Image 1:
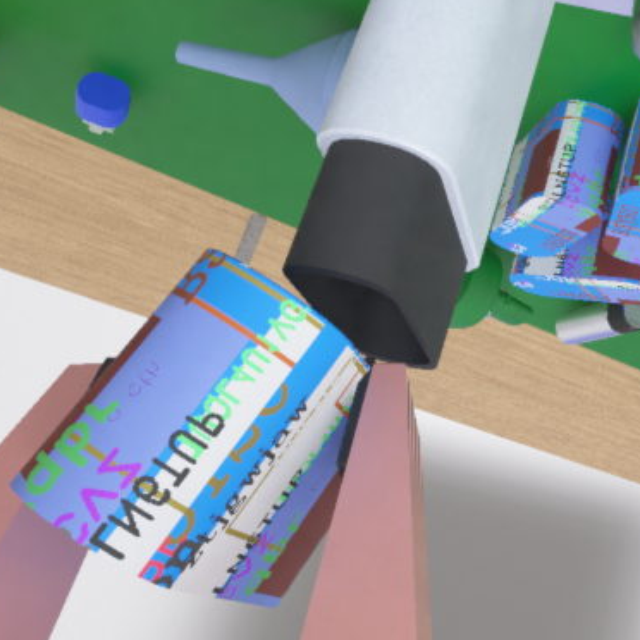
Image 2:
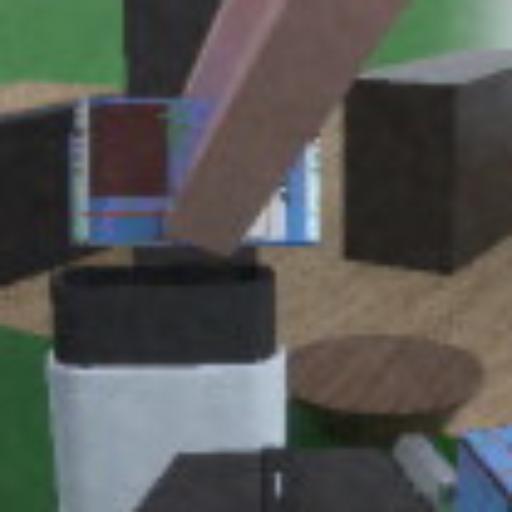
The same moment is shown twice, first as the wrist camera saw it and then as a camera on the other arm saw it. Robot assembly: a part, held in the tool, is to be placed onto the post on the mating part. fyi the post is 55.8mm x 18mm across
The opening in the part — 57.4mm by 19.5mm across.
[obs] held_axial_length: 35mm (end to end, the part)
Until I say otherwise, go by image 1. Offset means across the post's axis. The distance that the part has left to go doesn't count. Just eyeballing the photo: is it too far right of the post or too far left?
It's too far left.
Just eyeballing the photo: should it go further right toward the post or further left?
It should go further right.
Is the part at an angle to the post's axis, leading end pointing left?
no
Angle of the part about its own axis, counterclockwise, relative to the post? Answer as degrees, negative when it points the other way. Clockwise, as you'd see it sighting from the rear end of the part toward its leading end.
+1.6
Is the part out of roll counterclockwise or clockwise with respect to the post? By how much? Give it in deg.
counterclockwise, 1.6 degrees
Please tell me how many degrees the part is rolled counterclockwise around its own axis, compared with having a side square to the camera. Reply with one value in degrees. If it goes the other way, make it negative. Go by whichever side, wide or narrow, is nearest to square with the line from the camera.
+22.1
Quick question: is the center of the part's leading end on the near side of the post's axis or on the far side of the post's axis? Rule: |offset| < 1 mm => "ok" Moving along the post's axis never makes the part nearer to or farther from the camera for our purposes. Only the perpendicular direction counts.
near side
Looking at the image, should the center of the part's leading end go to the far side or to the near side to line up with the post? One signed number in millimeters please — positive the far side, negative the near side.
+7.2
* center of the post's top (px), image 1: (368, 325)
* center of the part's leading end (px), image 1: (318, 342)
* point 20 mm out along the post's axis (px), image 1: (328, 446)
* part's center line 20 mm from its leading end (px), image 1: (233, 457)
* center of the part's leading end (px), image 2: (196, 245)
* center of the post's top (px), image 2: (161, 275)
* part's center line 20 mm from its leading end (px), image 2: (196, 164)
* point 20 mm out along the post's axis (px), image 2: (158, 196)
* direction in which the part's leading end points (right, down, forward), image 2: [0.01, 0.99, -0.11]
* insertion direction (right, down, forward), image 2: [0.01, 0.98, 0.21]
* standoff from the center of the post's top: 6.4 mm
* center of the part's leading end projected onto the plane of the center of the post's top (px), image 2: (197, 269)
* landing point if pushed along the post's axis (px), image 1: (332, 304)
